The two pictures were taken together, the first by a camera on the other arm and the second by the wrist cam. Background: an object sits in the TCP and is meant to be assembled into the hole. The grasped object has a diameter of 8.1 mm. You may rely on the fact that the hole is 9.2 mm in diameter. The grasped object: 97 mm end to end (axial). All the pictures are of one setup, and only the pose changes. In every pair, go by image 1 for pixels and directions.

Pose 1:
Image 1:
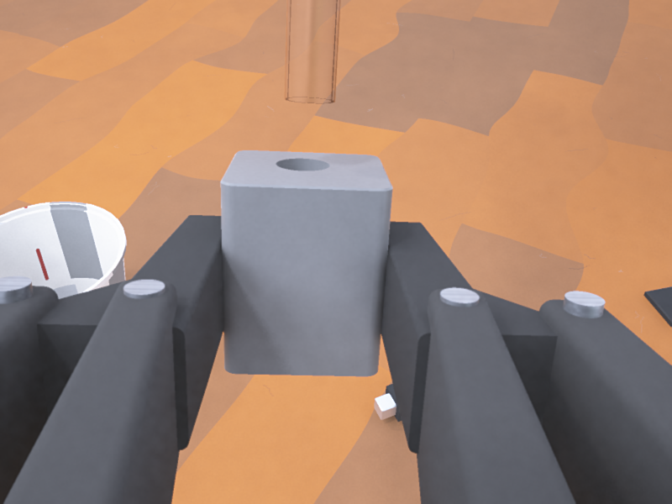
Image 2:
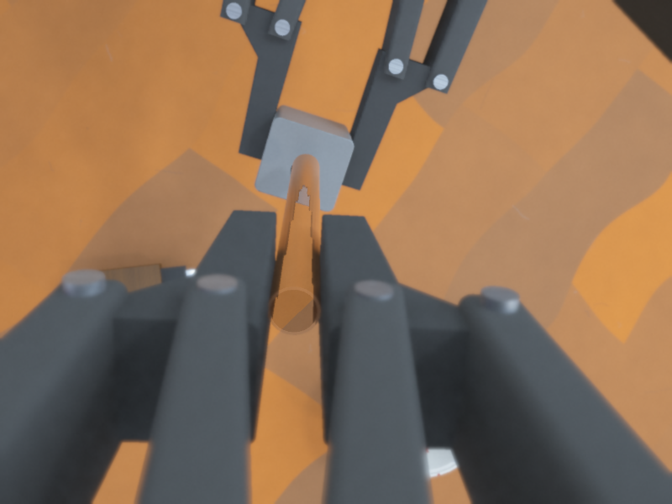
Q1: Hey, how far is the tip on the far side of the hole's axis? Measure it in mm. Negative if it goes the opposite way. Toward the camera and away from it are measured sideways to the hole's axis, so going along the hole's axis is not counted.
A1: -4.2
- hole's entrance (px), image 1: [302, 164]
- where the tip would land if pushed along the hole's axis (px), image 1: [307, 170]

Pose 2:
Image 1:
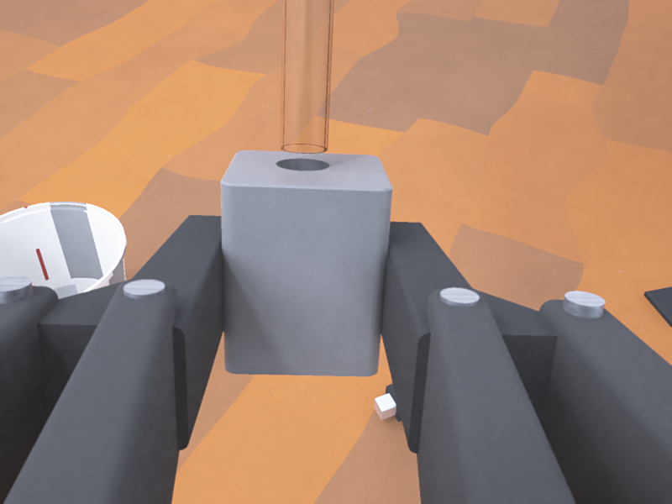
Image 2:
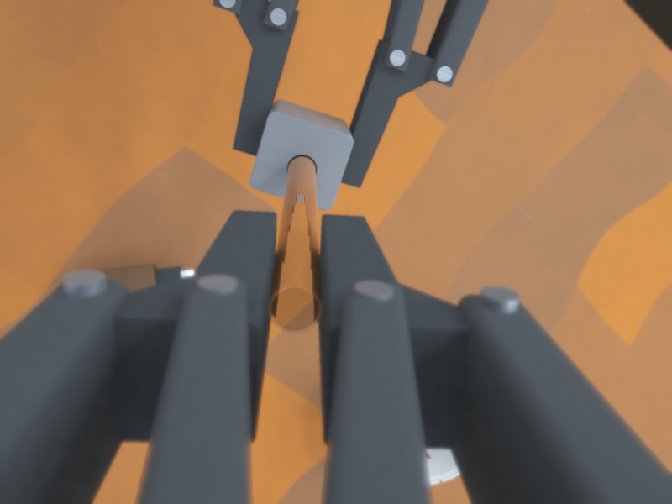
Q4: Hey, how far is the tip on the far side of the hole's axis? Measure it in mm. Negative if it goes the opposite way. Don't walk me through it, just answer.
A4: -0.5
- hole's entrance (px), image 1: [302, 164]
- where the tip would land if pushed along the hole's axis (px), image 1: [303, 165]

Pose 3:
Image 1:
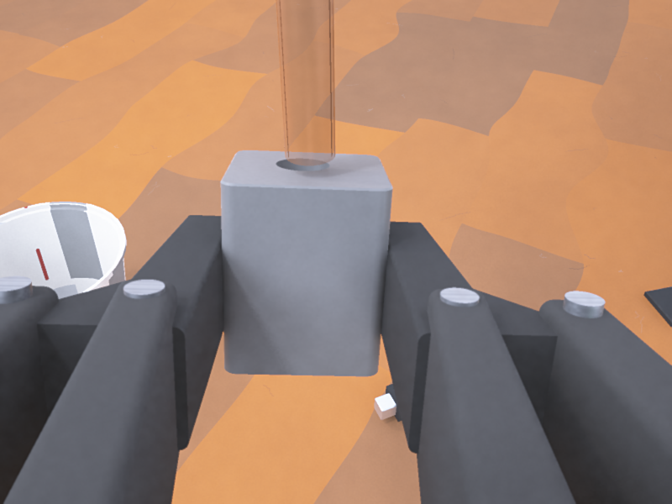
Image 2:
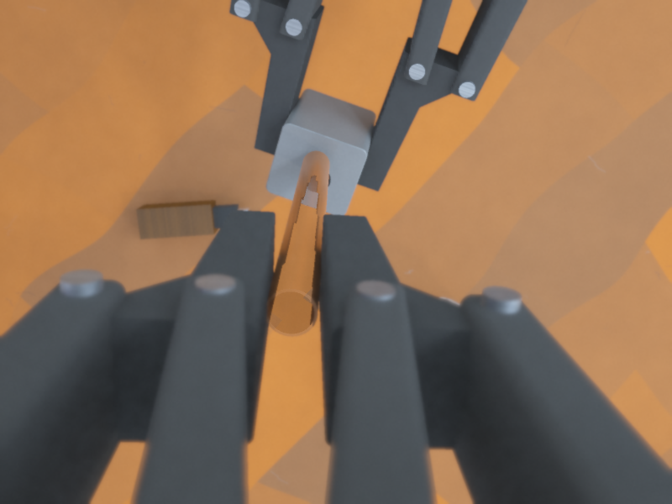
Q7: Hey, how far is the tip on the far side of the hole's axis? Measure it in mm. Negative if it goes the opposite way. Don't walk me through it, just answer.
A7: -6.2
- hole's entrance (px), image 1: [302, 164]
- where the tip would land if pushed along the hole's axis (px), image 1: [309, 173]

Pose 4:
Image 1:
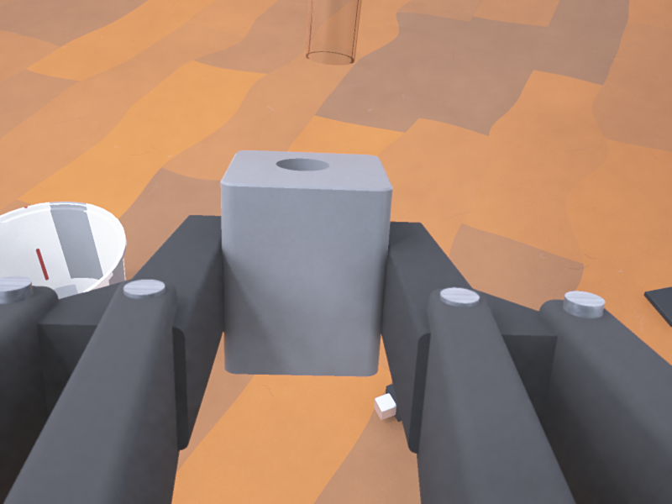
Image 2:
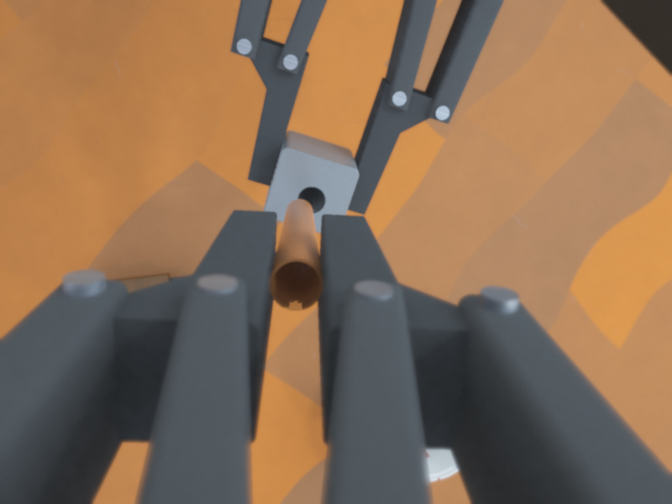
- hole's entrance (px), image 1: [302, 164]
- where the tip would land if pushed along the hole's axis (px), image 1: [325, 165]

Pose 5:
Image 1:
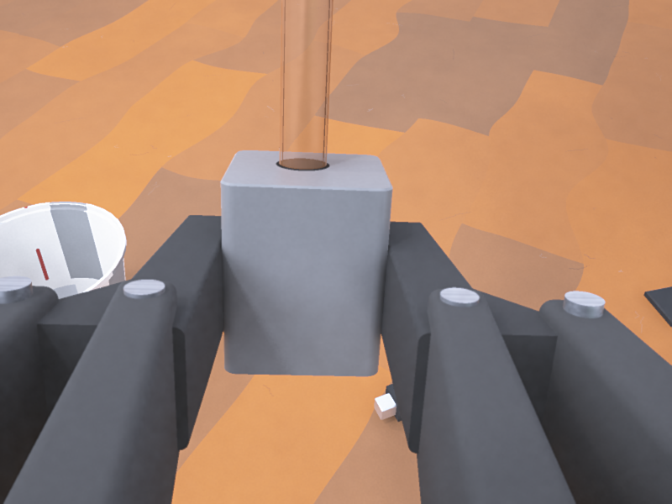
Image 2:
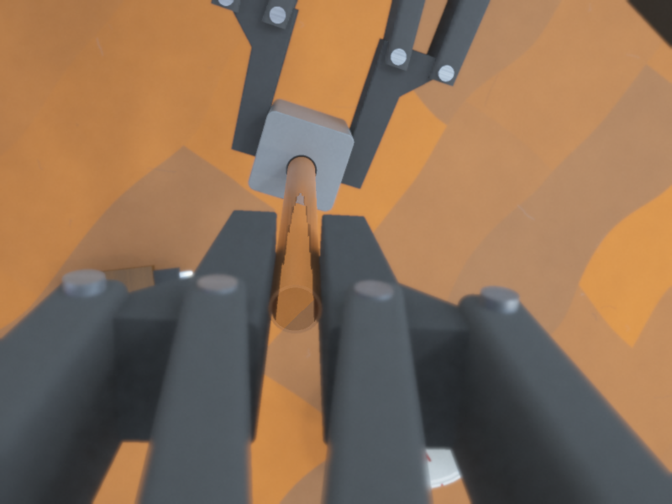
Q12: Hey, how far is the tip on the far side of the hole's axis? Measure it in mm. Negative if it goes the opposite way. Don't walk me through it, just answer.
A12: 0.0
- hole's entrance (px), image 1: [302, 164]
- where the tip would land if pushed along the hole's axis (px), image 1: [302, 164]

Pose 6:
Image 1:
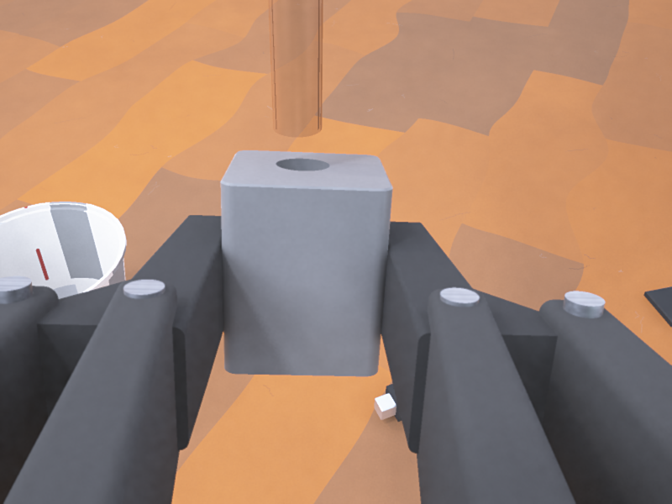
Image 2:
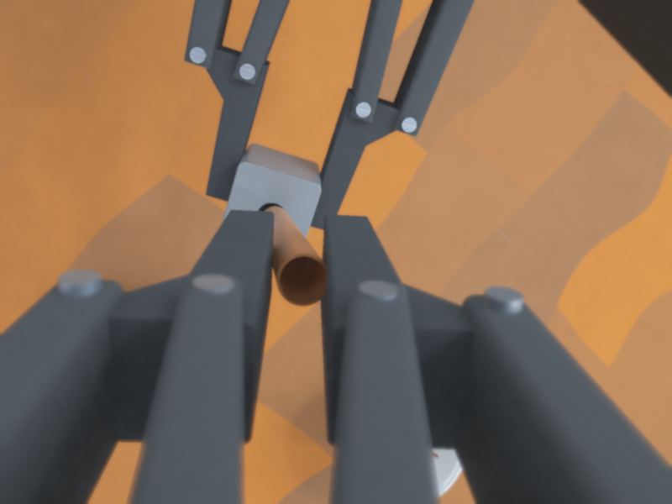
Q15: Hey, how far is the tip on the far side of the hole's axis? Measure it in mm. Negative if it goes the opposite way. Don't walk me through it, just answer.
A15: -1.5
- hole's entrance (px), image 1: [302, 164]
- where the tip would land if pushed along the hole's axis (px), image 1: [296, 166]
